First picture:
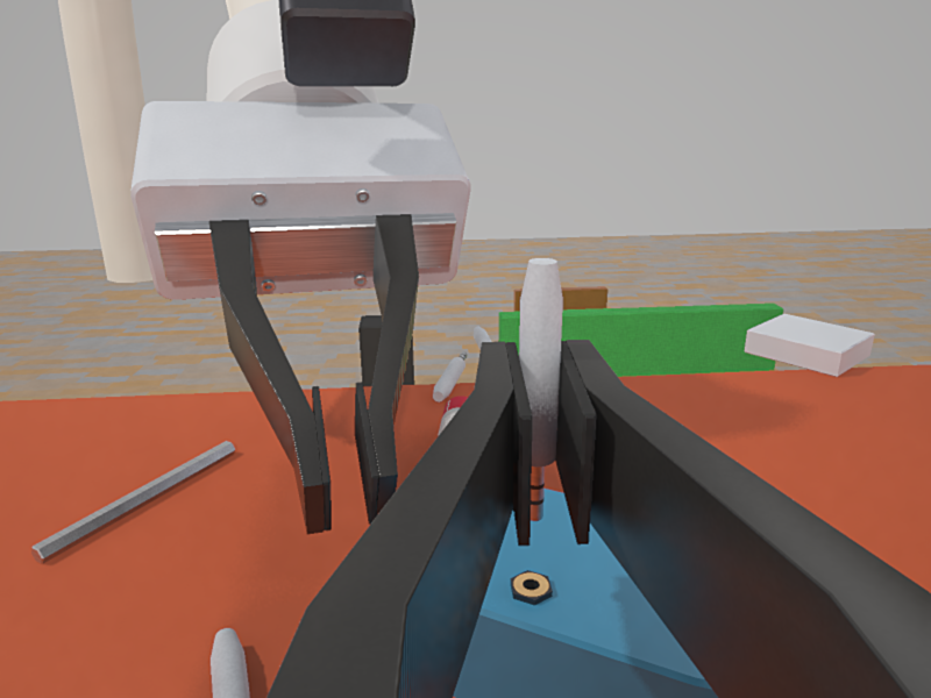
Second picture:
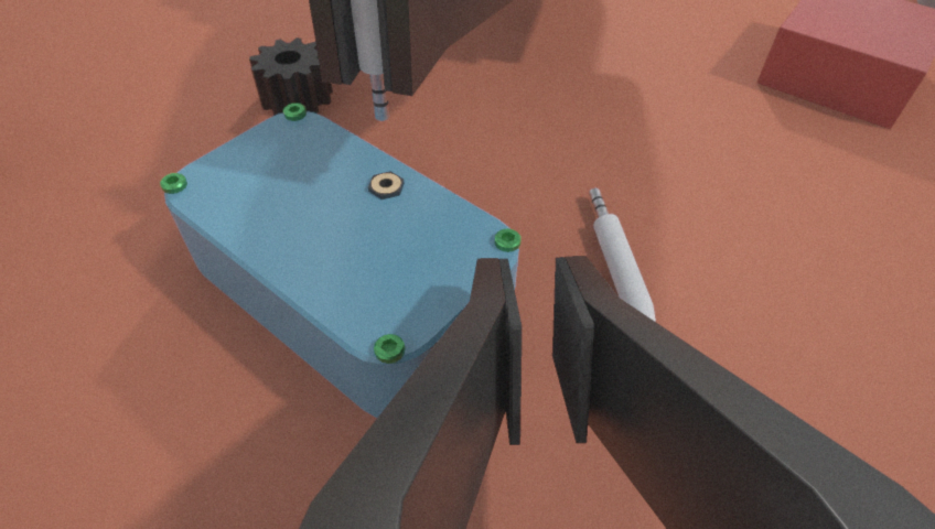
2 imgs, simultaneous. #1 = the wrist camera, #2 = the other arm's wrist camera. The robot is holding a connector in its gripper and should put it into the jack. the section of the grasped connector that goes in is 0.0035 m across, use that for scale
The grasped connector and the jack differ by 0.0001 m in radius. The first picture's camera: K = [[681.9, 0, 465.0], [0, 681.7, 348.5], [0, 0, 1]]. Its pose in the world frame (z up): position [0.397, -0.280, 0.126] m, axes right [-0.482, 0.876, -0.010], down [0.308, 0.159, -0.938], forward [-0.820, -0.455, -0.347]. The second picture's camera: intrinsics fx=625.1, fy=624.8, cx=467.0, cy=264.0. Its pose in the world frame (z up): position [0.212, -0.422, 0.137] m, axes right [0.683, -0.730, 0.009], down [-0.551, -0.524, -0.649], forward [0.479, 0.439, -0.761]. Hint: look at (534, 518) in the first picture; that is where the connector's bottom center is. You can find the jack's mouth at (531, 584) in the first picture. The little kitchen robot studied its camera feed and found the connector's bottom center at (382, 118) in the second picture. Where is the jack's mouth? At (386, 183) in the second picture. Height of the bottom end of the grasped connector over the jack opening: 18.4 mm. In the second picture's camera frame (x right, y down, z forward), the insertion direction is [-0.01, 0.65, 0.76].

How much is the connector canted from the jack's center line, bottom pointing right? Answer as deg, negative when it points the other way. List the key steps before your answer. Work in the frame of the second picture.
Bottom at (382, 118)
20 mm back along its center line: (373, 40)
If it were straight, that would be at (373, 40)
The difference has a component of 0.0 px right
At about 4.73 px/mm, that's 0.0 / 4.73 = 0.0 mm
Its upper end leans asin(0.0 / 20) = 0° that way
Answer: 0
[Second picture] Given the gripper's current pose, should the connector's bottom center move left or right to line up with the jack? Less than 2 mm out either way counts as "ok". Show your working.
Bottom at (382, 118), jack at (386, 183)
Gap along the axis ≈ 18.4 mm
Pushed straight in, it lands at (389, 176)
Its miss has a component of 4.0 px right
Scale that way ≈ 3.89 px/mm
Offset = 4.0 / 3.89 = 1.0 mm
Answer: ok
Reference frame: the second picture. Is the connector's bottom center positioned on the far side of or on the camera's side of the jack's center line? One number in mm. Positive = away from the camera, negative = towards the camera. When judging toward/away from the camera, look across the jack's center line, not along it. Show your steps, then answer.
The second picture: bottom at (382, 118), jack at (386, 183)
The first picture: bottom at (534, 518), jack at (531, 584)
Let g be the gap along the axis, d the offset away from the second picture's camera, and s the offset to the right in the second picture
s ≈ 1.0 mm
In the second picture it looks 15.3 mm out along the axis: 0.75 g + 0.67 d = 15.3
In the first picture it looks 12.7 mm out along the axis: 0.77 g - 0.55 d - 0.31 s = 12.7
Solving: g = 18.5 mm, d = 2.2 mm
Answer: 2.2
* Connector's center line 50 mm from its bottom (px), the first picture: (542, 276)
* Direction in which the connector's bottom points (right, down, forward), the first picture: [0.01, 0.94, 0.35]
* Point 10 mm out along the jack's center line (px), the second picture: (382, 152)
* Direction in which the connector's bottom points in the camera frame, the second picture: [-0.01, 0.65, 0.76]
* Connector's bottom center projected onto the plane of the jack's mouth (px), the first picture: (532, 592)
